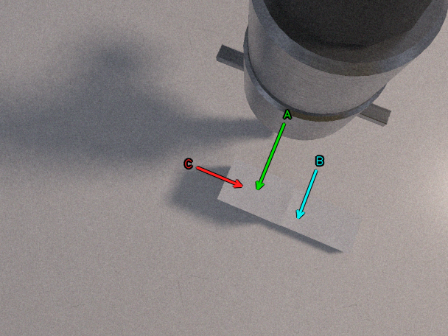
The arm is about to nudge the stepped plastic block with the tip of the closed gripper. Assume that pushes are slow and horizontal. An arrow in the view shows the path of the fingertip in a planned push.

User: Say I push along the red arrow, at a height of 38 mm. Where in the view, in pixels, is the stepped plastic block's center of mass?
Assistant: [274, 200]

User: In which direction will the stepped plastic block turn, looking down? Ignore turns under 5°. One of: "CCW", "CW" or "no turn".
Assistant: no turn
